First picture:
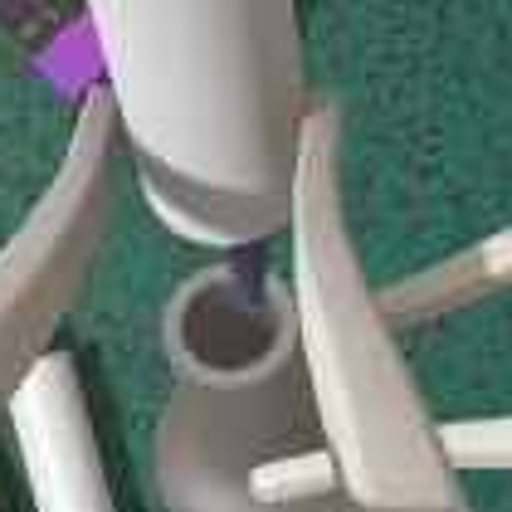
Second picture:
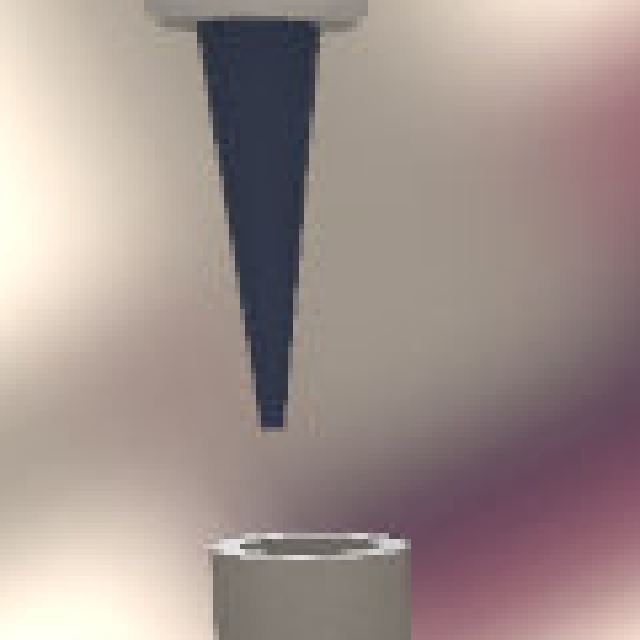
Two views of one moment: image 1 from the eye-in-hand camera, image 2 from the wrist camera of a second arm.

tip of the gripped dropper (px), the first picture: (255, 298)
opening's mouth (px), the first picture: (230, 324)
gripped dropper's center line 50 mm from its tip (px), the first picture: (208, 76)
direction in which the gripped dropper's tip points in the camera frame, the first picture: [0.00, 0.48, 0.88]
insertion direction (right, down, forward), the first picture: [0.00, 0.48, 0.88]
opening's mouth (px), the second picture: (310, 545)
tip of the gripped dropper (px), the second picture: (272, 428)
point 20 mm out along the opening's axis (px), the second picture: (302, 301)
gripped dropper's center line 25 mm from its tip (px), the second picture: (261, 103)
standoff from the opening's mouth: 10.0 mm
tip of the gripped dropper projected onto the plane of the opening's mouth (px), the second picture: (276, 550)
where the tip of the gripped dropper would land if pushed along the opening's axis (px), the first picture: (263, 333)
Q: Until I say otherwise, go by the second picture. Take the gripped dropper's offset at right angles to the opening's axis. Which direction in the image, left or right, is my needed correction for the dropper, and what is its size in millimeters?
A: Right, 2.8 mm
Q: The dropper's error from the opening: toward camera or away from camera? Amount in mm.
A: Toward camera, 3.1 mm.
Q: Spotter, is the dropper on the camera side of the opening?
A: Yes
